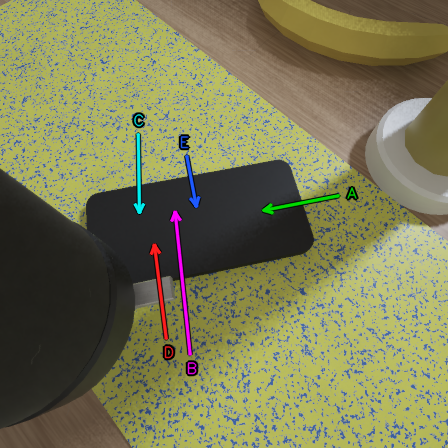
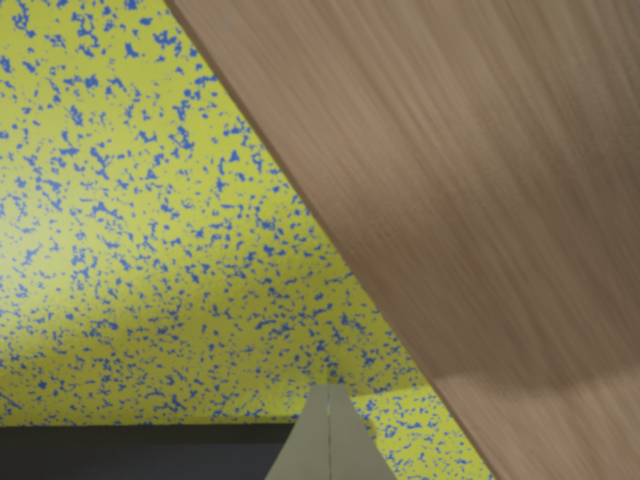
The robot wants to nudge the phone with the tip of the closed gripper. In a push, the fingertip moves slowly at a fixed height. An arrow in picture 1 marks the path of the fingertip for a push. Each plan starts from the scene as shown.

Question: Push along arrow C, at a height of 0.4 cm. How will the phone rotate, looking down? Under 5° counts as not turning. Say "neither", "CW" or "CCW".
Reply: CCW

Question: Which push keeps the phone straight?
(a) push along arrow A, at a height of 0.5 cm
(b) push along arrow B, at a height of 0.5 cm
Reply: (a)
